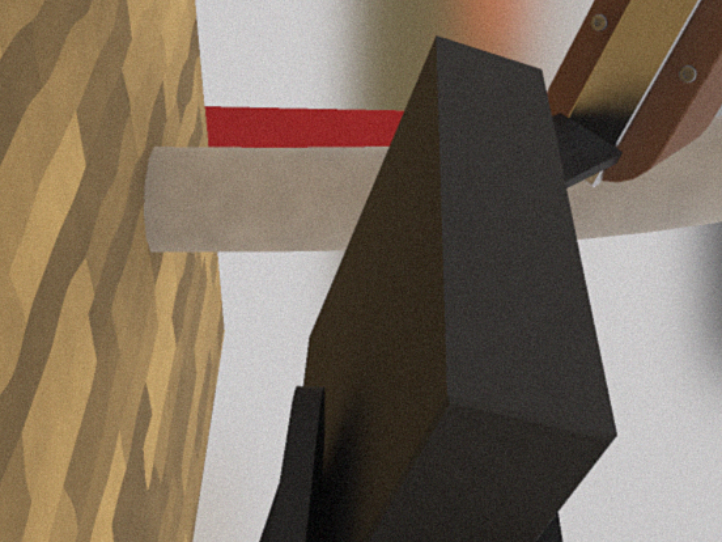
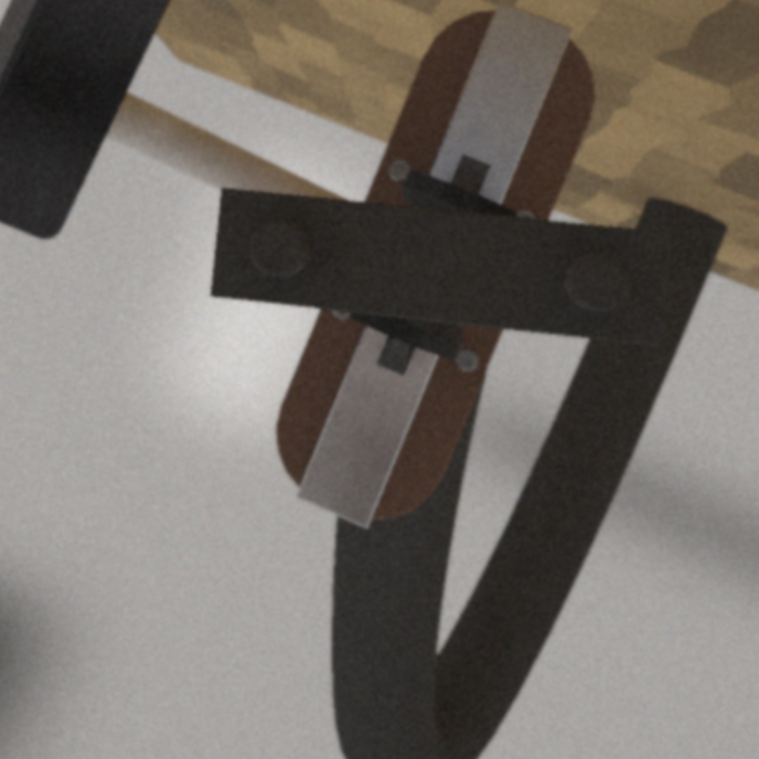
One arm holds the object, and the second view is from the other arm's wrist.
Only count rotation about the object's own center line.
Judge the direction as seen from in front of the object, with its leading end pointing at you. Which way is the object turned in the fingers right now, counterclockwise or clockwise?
Counterclockwise
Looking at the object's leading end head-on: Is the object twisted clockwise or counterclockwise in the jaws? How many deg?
16° counterclockwise
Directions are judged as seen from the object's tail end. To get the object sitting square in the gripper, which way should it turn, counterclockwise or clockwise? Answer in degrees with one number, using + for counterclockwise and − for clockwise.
+16
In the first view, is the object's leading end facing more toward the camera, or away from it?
Away
